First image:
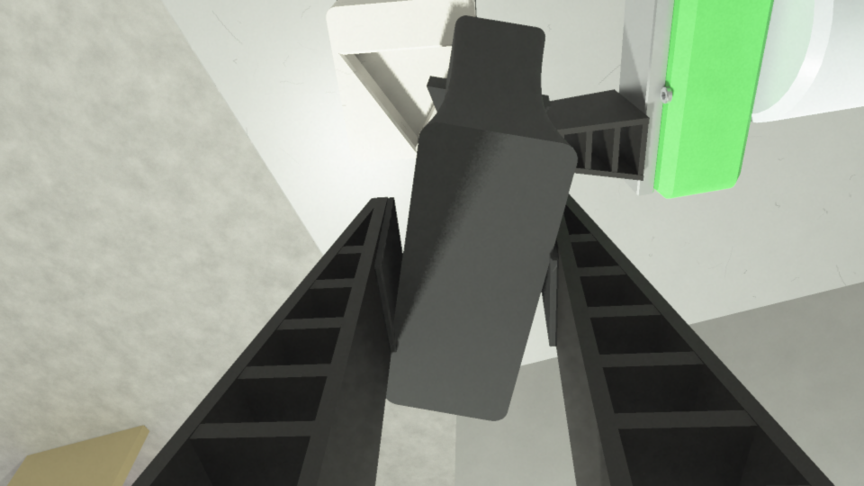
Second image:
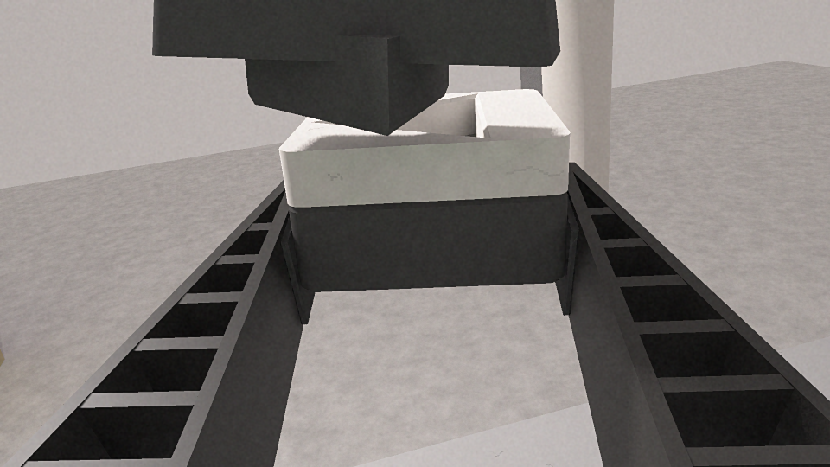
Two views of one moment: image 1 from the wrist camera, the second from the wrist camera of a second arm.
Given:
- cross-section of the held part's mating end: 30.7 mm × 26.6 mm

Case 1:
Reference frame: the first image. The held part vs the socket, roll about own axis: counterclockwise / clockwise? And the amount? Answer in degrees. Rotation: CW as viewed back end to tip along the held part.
Clockwise, 13°
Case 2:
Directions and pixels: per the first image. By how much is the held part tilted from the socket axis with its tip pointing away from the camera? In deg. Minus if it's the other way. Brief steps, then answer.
Tip at (483, 116)
50 mm back along its center line: (476, 200)
If it were straight, that would be at (484, 213)
The difference has a component of 12.1 px toward the camera
At about 4.39 px/mm, that's 12.1 / 4.39 = 2.8 mm
Its back end leans asin(2.8 / 50) = 3° that way, so its tip points away from the camera
Answer: +3
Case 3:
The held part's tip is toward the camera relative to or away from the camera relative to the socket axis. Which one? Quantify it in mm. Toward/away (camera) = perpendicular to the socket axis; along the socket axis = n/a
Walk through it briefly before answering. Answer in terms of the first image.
The first image: tip at (483, 116), socket at (408, 85)
The second image: tip at (362, 109), socket at (425, 115)
Let g be the gap along the axis, d the offset away from the first image's camera, and s the offset to the right in the first image
s ≈ 20.9 mm
In the first image it looks 2.1 mm out along the axis: 0.35 g + 0.92 d - 0.16 s = 2.1
In the second image it looks 1.4 mm out along the axis: 0.98 g + 0.05 d - 0.21 s = 1.4
Solving: g = 5.7 mm, d = 3.7 mm
Answer: Away, 3.7 mm
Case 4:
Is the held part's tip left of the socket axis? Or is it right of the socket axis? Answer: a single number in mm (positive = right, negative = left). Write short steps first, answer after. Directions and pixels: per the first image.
Tip at (483, 116), socket at (408, 85)
Gap along the axis ≈ 5.7 mm
Pushed straight in, it lands at (483, 108)
Its miss has a component of 77.4 px right
Scale that way ≈ 3.69 px/mm
Offset = 77.4 / 3.69 = 21.0 mm
Answer: +21.0
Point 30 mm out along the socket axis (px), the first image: (395, 130)
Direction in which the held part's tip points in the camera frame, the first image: [0.10, -0.50, 0.86]
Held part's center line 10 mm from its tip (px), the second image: (359, 35)
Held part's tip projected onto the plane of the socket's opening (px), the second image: (366, 149)
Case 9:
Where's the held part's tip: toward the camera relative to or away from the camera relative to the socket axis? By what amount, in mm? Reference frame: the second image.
Toward, 19.0 mm
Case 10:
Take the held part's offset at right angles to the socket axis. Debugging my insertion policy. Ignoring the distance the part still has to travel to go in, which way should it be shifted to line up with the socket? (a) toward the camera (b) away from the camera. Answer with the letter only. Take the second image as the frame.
b
